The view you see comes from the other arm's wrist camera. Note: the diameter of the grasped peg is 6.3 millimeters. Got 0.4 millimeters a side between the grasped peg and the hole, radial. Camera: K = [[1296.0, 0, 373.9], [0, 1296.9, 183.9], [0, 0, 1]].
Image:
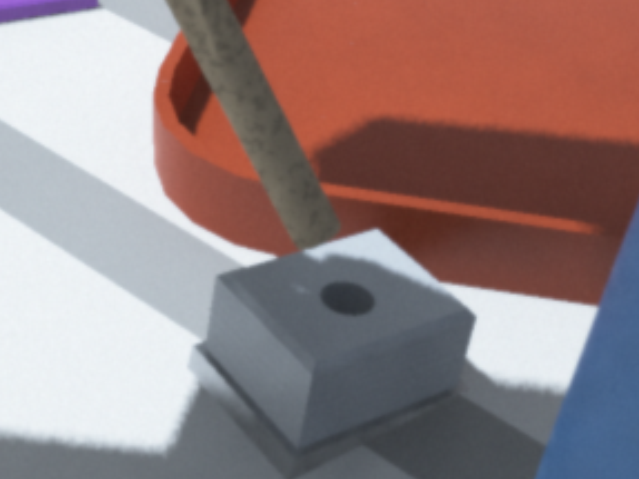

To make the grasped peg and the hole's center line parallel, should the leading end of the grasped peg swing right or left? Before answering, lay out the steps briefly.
Leading end at [317, 234]
30 mm back along its center line: [210, 27]
If it were straight, that would be at [359, 16]
The difference has a component of 145.5 px left
At about 8.78 px/mm, that's 145.5 / 8.78 = 16.6 mm
Its tail end leans asin(16.6 / 30) = 34° that way, so its leading end points right
=> left
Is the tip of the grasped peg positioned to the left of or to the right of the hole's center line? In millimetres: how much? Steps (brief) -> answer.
Leading end at [317, 234], hole at [347, 298]
Gap along the axis ≈ 7.8 mm
Pushed straight in, it lands at [308, 284]
Its miss has a component of 41.2 px left
Scale that way ≈ 7.83 px/mm
Offset = 41.2 / 7.83 = 5.3 mm
=> 5.3 mm left
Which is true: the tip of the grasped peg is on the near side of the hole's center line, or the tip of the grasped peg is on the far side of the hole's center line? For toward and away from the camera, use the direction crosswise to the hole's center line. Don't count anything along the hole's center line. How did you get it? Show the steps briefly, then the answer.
Leading end at [317, 234], hole at [347, 298]
Gap along the axis ≈ 7.8 mm
Pushed straight in, it lands at [308, 284]
Its miss has a component of 5.5 px to the far side
Scale that way ≈ 4.58 px/mm
Offset = 5.5 / 4.58 = 1.2 mm
=> far side
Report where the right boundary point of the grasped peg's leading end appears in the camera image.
[340, 227]
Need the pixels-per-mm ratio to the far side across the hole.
4.6
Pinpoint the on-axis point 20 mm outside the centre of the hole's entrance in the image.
[375, 164]
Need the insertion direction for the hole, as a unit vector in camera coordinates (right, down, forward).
[-0.18, 0.84, 0.51]
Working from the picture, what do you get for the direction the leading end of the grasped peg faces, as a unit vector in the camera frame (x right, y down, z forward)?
[0.39, 0.81, 0.43]
